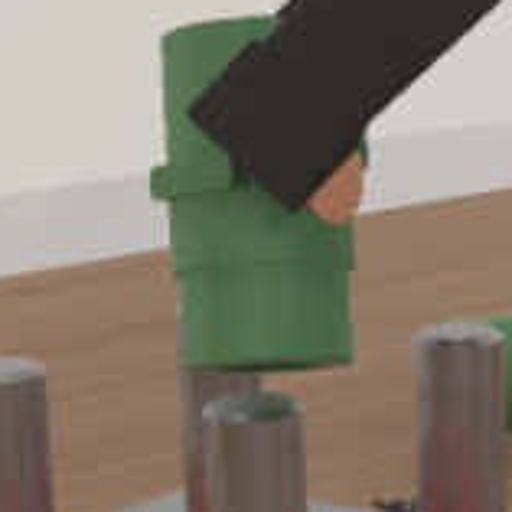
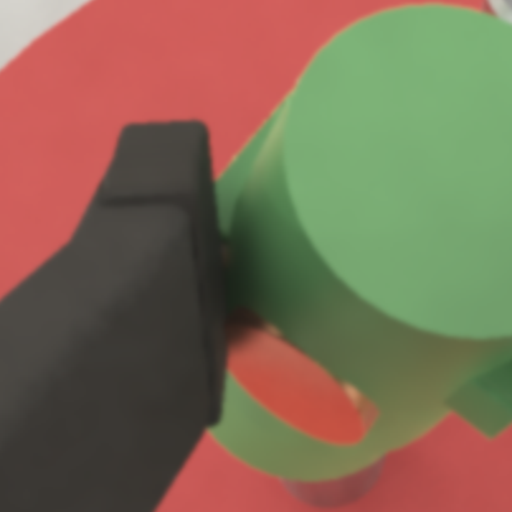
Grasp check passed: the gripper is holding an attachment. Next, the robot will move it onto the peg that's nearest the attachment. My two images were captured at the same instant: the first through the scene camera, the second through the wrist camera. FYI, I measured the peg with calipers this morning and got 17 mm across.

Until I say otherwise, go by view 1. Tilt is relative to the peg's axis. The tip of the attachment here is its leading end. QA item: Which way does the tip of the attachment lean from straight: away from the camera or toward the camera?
The tip leans 18° toward the camera.

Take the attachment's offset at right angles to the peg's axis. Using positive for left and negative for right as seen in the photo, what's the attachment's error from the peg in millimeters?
-3 mm

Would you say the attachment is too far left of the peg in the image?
No
